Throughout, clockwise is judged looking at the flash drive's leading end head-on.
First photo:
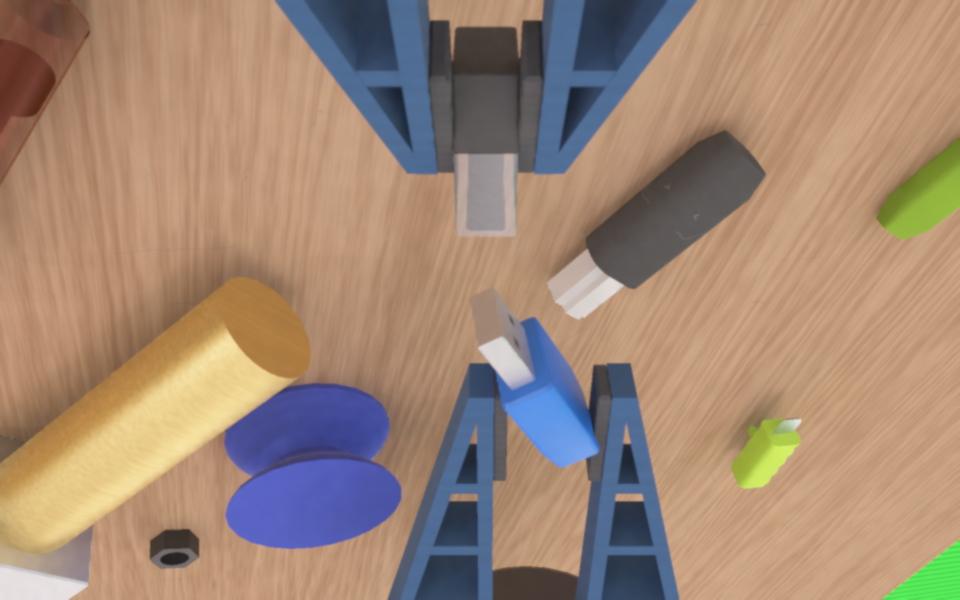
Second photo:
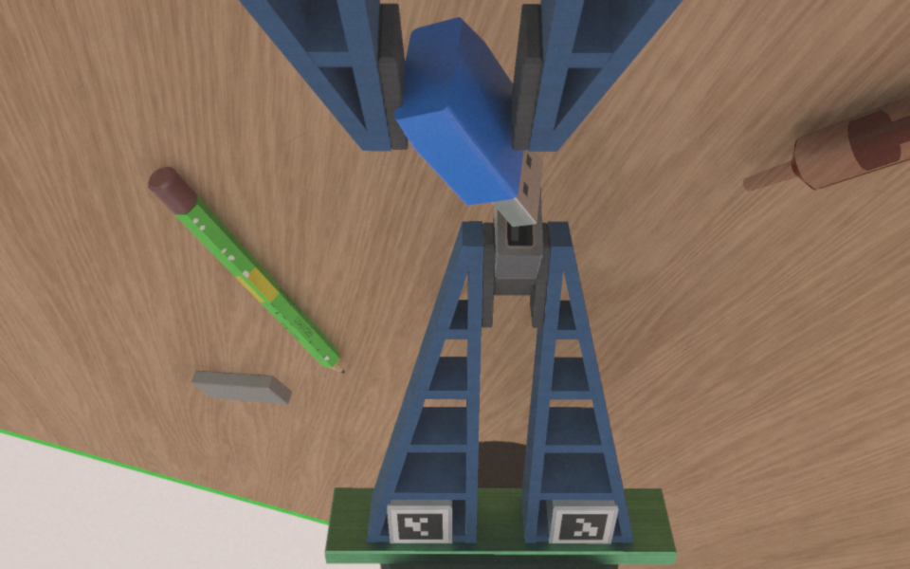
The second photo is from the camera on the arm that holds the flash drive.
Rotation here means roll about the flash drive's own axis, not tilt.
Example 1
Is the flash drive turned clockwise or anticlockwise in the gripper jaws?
Anticlockwise

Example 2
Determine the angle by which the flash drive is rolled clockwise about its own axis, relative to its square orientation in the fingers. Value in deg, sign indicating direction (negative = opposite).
-8.4
